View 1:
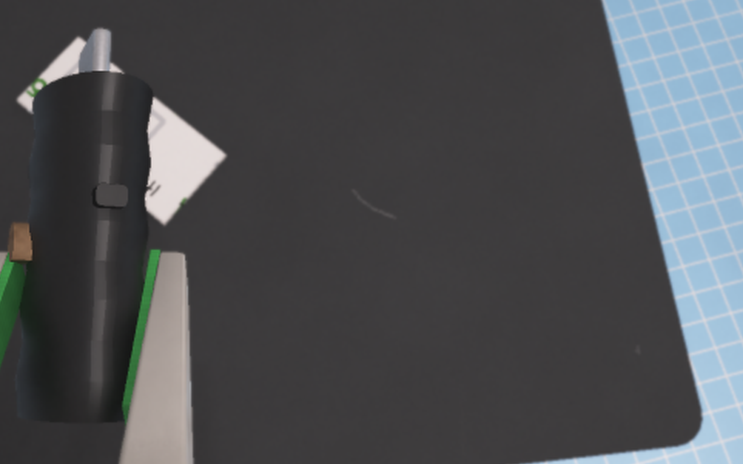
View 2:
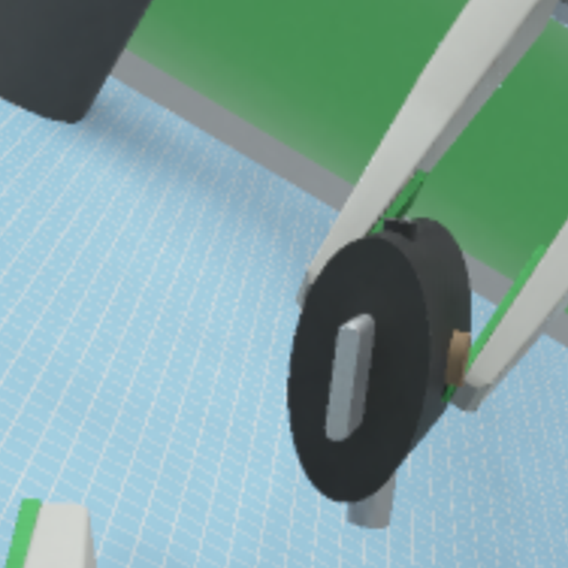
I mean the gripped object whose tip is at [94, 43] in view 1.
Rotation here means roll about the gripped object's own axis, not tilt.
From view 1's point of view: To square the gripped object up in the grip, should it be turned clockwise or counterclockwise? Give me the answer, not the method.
Counterclockwise
